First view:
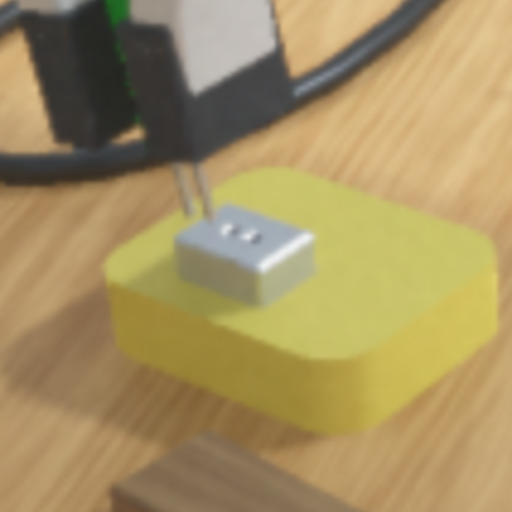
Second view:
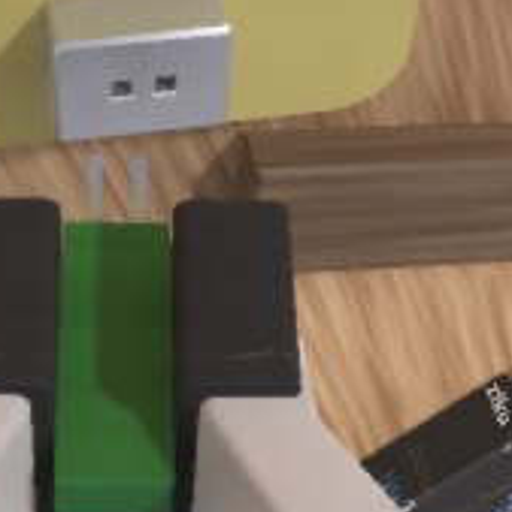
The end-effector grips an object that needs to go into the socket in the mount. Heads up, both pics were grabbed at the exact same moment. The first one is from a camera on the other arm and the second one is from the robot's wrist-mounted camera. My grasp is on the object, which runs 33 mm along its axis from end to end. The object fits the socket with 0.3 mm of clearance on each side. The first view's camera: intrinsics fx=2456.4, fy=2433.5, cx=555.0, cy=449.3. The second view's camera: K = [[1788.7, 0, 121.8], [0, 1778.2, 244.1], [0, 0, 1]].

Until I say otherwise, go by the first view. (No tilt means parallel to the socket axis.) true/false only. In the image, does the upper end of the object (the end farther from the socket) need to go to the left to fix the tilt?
false

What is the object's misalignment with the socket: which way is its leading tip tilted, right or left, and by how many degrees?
Right, 7 degrees

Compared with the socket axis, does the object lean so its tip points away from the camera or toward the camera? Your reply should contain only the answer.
Toward

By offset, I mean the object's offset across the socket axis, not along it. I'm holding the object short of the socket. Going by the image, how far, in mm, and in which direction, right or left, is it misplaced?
4.8 mm, left

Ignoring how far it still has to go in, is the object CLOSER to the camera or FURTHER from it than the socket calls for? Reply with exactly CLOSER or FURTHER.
CLOSER
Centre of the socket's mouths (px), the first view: [242, 234]
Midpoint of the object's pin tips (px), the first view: [200, 217]
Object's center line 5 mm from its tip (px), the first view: [191, 180]
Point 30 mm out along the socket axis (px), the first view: [216, 13]
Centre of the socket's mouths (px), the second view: [143, 88]
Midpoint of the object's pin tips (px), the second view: [117, 159]
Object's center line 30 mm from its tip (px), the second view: [114, 470]
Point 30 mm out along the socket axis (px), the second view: [218, 385]
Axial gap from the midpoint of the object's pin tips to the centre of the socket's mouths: 0.0036 m
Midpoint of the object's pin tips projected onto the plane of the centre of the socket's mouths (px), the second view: [110, 128]
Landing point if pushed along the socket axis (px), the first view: [204, 242]

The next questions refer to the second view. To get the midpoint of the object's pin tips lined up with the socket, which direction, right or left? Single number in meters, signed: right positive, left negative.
+0.0033

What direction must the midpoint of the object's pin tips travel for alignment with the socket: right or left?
Right

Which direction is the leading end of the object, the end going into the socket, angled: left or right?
right

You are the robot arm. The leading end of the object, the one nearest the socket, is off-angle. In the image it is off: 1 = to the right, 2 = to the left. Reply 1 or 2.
1
